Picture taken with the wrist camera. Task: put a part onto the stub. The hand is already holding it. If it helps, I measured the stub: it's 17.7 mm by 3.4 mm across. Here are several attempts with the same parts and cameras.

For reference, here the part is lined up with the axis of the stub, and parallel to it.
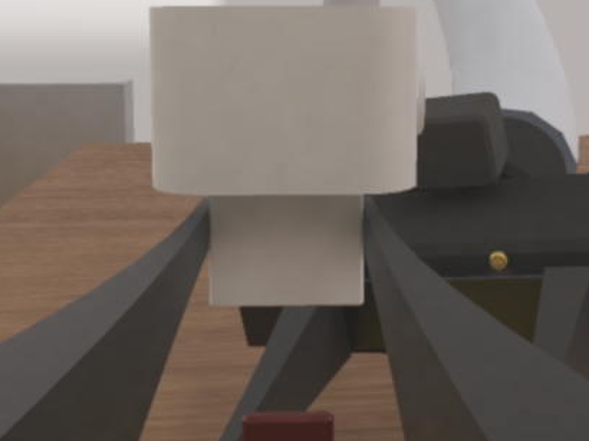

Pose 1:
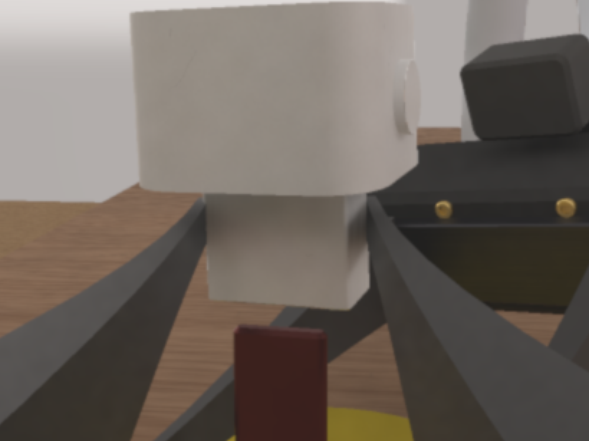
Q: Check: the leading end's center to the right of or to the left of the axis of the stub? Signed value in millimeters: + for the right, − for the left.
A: 2
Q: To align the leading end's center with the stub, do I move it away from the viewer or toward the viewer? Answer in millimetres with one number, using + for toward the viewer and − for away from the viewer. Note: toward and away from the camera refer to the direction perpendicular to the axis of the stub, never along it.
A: 5
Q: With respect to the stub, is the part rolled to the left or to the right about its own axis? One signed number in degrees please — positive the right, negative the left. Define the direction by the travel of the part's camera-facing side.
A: -7
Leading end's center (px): x=289, y=294
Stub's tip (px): x=280, y=328
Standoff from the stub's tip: 5 mm

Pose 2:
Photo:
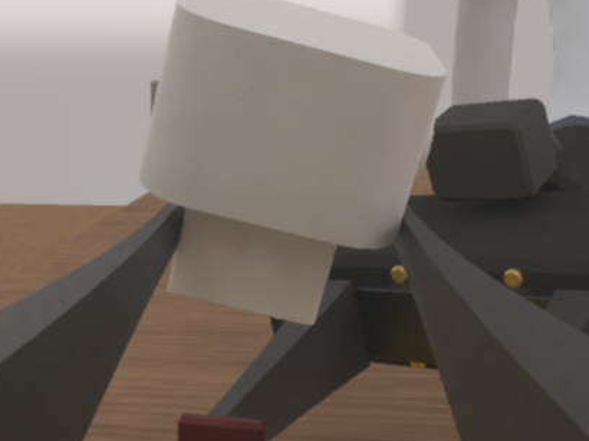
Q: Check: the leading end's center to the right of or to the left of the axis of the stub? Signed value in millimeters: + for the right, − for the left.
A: 5
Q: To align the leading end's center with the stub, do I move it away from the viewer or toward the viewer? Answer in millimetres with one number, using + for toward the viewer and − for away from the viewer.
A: 2
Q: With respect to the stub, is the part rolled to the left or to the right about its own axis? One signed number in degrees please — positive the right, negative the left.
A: 13
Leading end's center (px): x=243, y=292
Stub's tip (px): x=221, y=418
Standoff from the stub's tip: 24 mm
